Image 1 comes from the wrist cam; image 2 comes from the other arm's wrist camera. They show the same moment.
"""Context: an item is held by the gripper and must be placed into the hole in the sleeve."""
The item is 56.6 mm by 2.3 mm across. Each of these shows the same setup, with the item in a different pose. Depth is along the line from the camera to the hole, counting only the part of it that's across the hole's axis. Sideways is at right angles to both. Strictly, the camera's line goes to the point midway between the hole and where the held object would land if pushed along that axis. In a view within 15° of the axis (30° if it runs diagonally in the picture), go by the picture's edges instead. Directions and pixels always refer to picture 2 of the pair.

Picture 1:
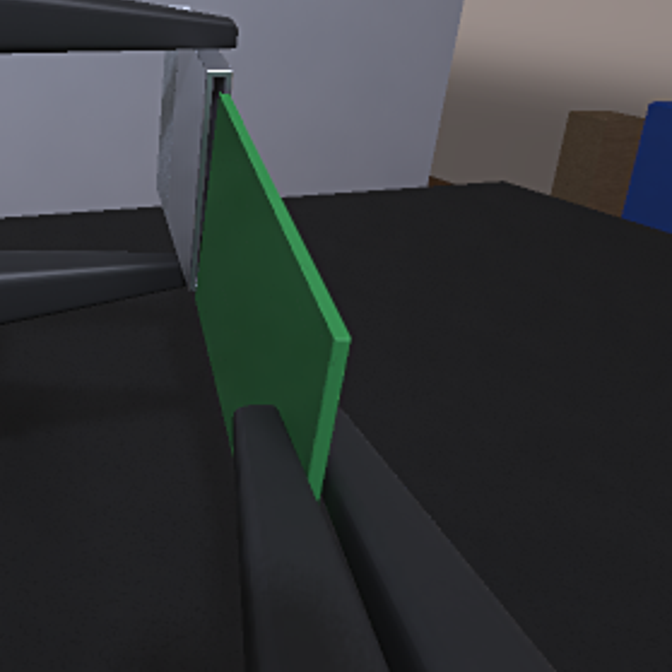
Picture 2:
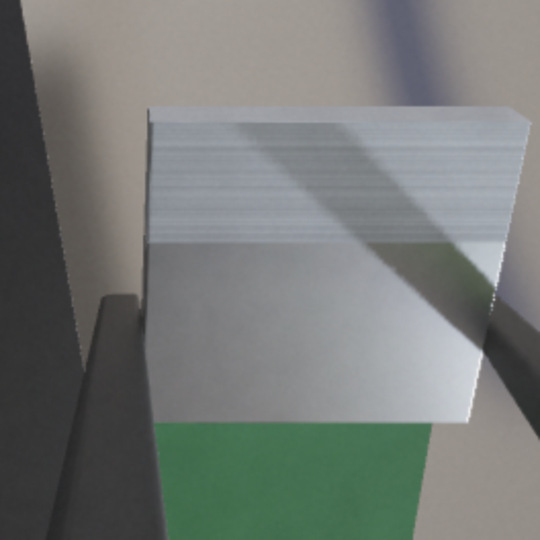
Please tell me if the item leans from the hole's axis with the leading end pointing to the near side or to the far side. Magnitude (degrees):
far side, 2.4°
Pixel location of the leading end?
(283, 417)
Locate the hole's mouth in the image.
(299, 409)
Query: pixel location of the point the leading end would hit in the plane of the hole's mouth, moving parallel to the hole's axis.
(284, 409)

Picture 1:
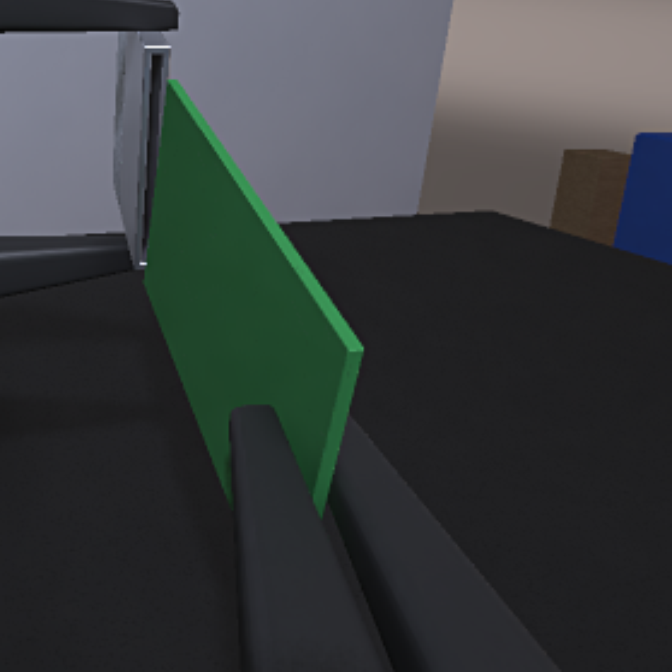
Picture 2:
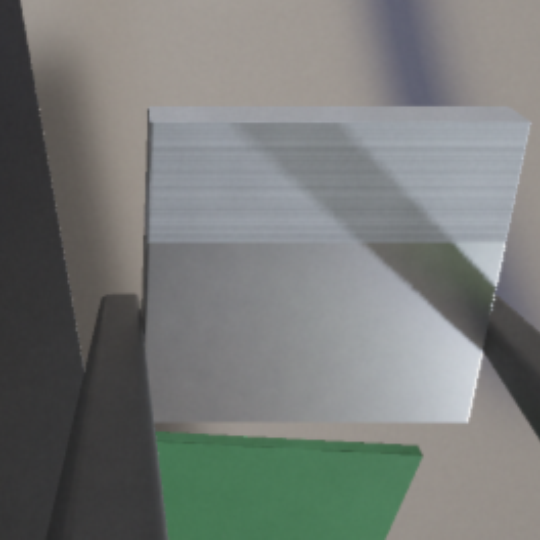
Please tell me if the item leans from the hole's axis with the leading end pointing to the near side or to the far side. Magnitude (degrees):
near side, 3.8°
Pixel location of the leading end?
(281, 442)
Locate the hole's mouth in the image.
(299, 409)
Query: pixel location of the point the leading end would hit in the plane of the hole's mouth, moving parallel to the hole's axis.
(285, 406)

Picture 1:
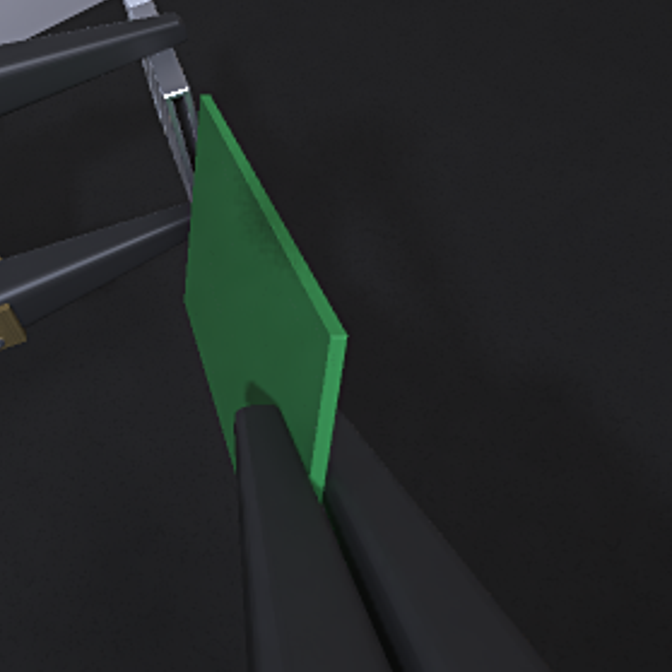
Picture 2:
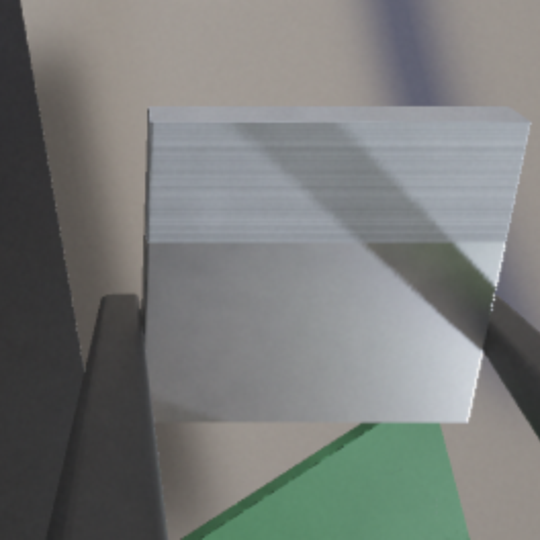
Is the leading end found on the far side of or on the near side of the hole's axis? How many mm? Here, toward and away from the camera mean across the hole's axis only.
near side, 2 mm
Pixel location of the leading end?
(309, 461)
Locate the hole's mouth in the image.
(299, 409)
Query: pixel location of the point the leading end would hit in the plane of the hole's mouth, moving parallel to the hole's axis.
(314, 423)

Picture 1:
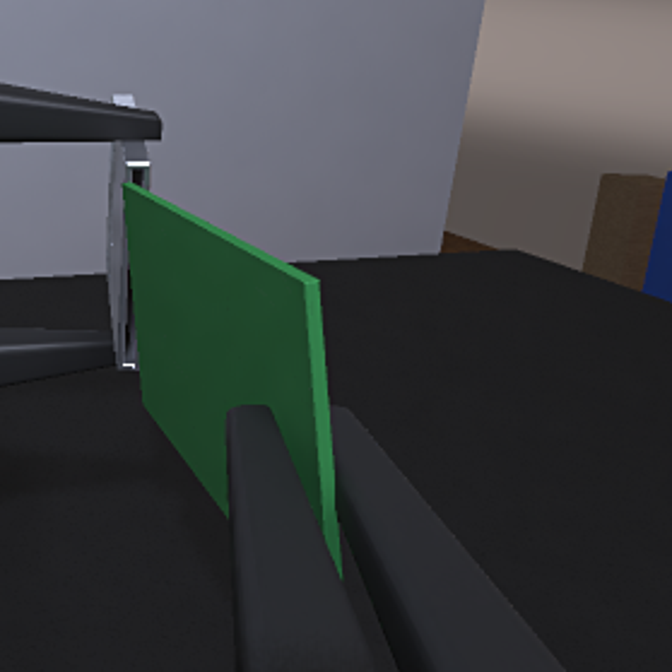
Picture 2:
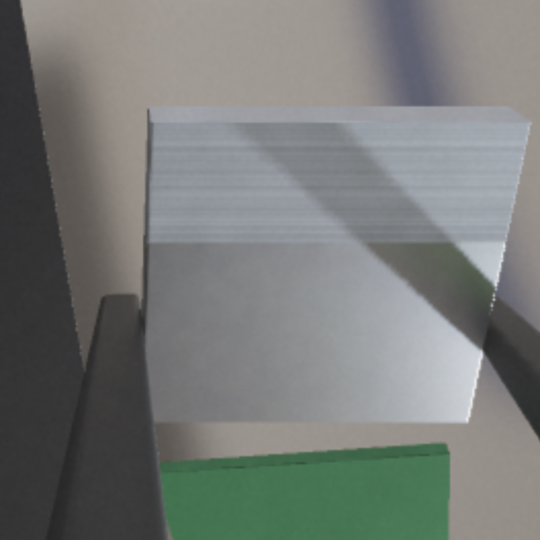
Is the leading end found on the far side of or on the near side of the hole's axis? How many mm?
0 mm
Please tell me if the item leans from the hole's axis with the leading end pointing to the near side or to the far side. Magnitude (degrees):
near side, 16.0°
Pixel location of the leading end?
(294, 458)
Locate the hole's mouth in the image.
(299, 409)
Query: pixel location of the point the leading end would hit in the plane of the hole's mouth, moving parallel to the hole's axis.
(299, 410)
